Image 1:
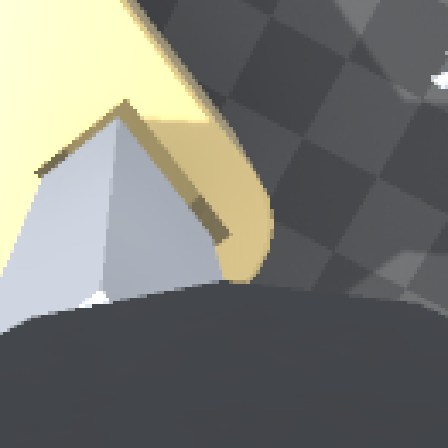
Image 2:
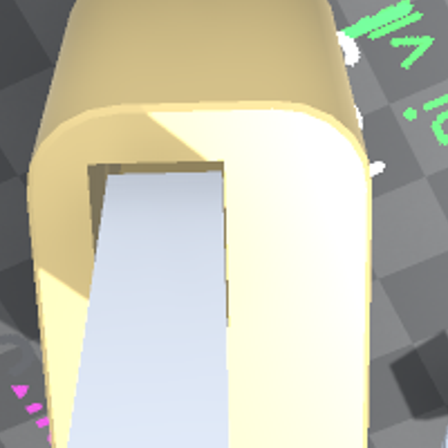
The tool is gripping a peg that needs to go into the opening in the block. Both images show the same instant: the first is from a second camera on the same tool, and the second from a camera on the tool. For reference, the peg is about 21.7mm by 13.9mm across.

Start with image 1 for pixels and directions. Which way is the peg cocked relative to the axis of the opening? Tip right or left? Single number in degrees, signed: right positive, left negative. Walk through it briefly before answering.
Tip at (127,208)
30 mm back along its center line: (125,258)
If it were straight, that would be at (125,258)
The difference has a component of 0.5 px right
At about 8.42 px/mm, that's 0.5 / 8.42 = 0.1 mm
Its back end leans asin(0.1 / 30) = 0° that way
So: 0
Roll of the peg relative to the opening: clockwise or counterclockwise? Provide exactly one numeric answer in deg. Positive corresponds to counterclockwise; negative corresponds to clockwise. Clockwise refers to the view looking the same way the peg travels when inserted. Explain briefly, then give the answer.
Across its tip, its midline runs from (89,237) to (166,178)
Matched to the opening, that would run from (89,237) to (166,178)
So it's rolled about 0°
So: 0
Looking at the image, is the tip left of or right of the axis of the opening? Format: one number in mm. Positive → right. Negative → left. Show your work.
Tip at (127,208), opening at (133,203)
Gap along the axis ≈ 0.2 mm
Pushed straight in, it lands at (127,208)
Its miss has a component of 6.1 px left
Scale that way ≈ 7.04 px/mm
Offset = 6.1 / 7.04 = 0.9 mm
So: -0.9
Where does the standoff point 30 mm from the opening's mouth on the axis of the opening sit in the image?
(132,252)
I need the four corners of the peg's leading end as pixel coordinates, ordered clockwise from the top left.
(41,178), (118,116), (212,237), (136,295)
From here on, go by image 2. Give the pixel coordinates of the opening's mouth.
(160,247)
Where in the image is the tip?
(168,248)
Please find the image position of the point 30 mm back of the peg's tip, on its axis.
(159,429)
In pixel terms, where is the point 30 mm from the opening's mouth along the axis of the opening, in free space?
(148,428)
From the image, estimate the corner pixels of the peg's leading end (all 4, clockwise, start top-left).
(107,174), (222,171), (226,319), (118,322)
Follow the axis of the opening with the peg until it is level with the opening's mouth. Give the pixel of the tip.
(168,247)
